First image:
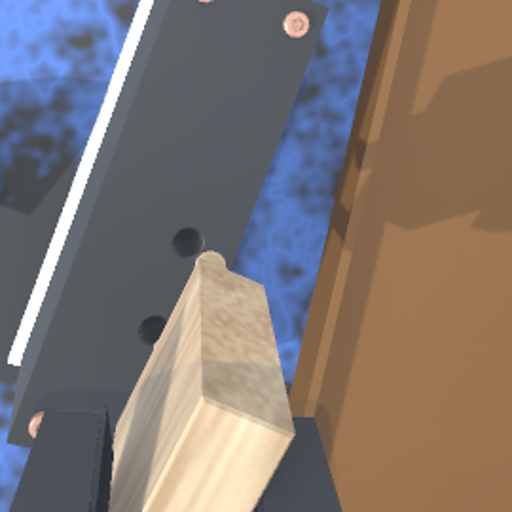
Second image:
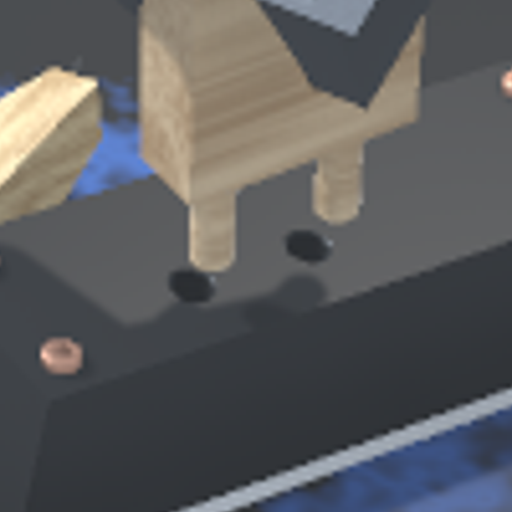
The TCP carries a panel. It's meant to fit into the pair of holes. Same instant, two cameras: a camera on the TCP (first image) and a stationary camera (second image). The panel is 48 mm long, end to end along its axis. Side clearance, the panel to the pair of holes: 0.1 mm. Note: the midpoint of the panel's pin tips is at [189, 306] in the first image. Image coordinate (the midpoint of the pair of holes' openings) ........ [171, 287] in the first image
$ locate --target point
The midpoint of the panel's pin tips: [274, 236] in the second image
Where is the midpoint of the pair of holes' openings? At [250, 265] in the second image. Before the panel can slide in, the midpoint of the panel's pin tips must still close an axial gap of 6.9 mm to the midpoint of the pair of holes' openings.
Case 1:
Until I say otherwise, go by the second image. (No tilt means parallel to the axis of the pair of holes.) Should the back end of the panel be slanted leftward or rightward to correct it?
It should be slanted rightward.
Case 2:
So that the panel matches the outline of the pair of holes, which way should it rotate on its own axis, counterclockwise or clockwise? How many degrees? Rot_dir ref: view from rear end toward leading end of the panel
Counterclockwise, 4°
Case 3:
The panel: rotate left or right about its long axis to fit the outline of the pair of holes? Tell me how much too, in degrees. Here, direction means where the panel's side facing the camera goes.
Right, 4°
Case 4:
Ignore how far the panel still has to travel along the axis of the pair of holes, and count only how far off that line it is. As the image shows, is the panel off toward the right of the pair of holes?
Yes
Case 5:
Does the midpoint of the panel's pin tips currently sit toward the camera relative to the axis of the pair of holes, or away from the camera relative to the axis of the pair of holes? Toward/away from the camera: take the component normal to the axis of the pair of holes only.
Toward
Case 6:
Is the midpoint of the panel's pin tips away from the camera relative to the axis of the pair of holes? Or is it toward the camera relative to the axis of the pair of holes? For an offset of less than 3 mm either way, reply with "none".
none
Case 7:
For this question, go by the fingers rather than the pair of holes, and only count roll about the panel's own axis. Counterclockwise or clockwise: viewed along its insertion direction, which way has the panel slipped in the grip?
It has slipped clockwise in the grip.
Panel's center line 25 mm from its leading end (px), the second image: [281, 72]
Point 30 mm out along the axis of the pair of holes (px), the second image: [301, 80]
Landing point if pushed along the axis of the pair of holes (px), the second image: [263, 277]
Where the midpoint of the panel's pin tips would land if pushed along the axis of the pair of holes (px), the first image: [183, 289]
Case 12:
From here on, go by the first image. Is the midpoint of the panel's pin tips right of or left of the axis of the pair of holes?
Right
